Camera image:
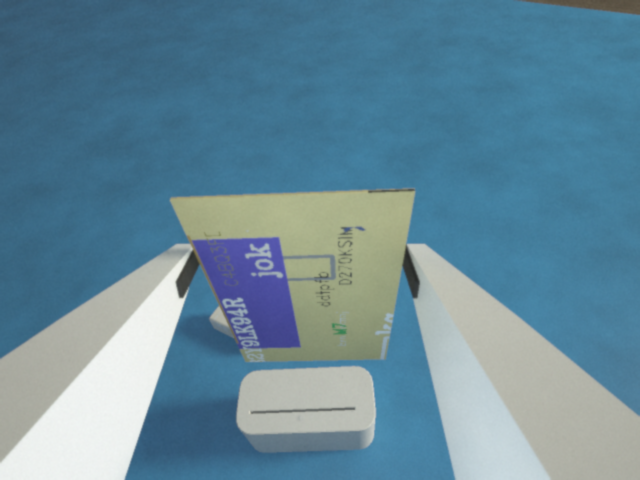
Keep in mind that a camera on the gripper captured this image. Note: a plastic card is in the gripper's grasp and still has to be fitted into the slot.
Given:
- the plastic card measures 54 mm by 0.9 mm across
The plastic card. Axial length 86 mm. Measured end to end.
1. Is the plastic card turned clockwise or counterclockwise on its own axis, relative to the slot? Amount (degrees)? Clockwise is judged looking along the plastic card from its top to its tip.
1° clockwise
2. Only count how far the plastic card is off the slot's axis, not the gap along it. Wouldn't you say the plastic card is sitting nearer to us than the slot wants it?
Yes
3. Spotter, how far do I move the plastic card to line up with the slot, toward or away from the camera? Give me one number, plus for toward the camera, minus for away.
-5.6 mm
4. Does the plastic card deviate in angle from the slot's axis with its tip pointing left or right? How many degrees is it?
1° left
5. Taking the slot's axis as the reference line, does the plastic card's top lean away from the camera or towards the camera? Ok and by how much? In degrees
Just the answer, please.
1° towards
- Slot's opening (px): [301, 410]
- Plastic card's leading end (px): [315, 359]
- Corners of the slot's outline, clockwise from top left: [251, 411], [352, 407], [352, 409], [251, 413]
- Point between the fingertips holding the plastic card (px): [301, 250]
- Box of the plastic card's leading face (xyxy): [249, 357, 382, 362]
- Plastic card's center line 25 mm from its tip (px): [310, 328]
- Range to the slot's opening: 21.9 cm
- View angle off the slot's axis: 19°
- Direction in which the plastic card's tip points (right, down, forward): [0.05, 0.66, 0.75]
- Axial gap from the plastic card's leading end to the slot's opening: 6.40 cm
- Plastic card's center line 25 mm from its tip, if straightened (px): [308, 327]
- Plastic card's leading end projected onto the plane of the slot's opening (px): [326, 414]
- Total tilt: 2°
